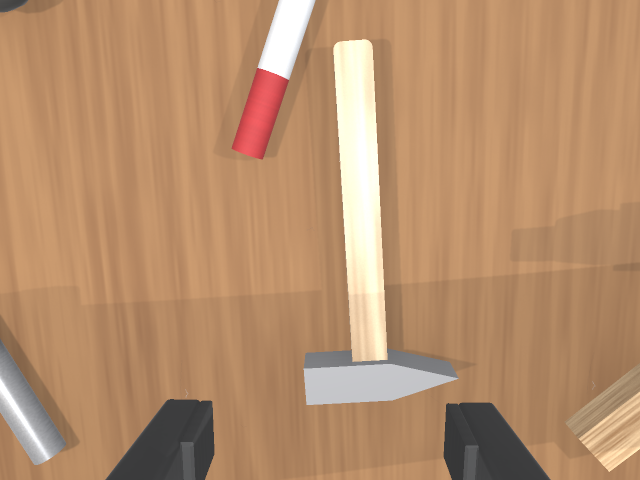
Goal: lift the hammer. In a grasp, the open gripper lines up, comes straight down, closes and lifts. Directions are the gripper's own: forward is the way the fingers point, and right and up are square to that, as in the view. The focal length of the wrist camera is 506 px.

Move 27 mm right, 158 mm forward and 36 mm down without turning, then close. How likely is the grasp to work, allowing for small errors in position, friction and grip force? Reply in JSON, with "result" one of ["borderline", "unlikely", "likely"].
{"result": "likely"}

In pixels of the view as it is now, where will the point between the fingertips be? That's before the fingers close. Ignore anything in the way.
[380, 327]
